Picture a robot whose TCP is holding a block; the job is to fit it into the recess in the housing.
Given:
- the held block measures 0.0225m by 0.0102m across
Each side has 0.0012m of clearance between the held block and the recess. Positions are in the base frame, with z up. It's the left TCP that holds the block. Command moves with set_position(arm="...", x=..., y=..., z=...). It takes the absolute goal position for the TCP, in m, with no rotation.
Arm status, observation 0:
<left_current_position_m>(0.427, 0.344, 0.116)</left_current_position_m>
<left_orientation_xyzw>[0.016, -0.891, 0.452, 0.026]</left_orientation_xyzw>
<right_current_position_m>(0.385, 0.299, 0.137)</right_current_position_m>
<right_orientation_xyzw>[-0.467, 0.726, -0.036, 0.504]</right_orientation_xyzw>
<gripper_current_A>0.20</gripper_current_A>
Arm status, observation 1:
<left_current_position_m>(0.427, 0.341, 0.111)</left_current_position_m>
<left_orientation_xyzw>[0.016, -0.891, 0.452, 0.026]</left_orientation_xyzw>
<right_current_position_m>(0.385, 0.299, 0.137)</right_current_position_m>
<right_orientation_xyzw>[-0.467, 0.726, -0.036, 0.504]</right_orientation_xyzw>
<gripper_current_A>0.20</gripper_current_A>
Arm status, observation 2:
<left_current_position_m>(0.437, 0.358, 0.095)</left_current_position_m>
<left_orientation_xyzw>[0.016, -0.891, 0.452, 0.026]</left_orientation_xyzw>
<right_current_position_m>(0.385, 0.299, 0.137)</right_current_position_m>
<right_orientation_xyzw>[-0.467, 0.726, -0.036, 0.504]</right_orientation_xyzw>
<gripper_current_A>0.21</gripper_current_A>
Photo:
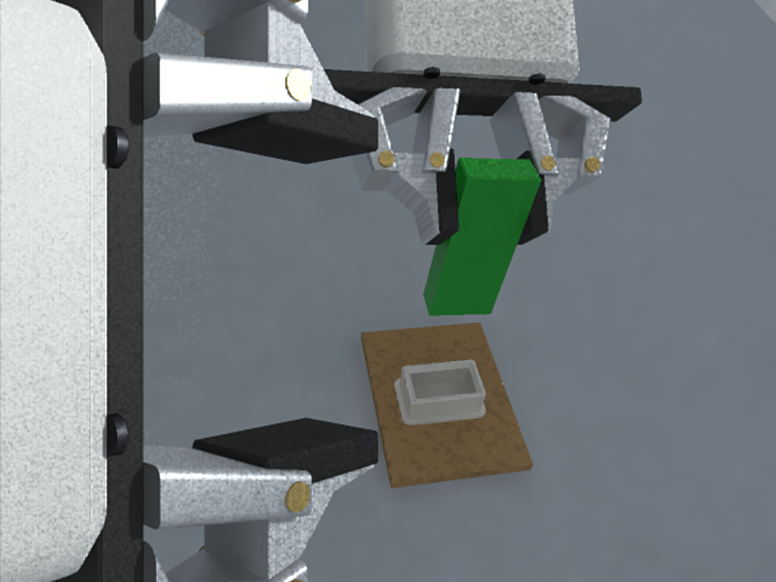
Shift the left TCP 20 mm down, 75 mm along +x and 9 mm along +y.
set_position(arm="left", x=0.512, y=0.367, z=0.075)

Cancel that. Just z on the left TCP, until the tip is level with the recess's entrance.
set_position(arm="left", x=0.437, y=0.358, z=0.052)
